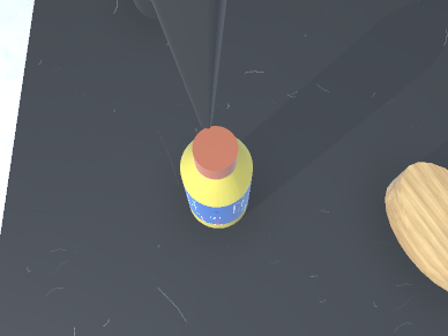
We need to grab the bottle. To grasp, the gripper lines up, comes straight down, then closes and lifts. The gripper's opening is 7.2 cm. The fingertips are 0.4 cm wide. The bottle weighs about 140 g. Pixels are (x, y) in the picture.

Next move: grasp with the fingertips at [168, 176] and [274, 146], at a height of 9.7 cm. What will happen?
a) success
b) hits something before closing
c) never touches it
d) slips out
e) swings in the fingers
a
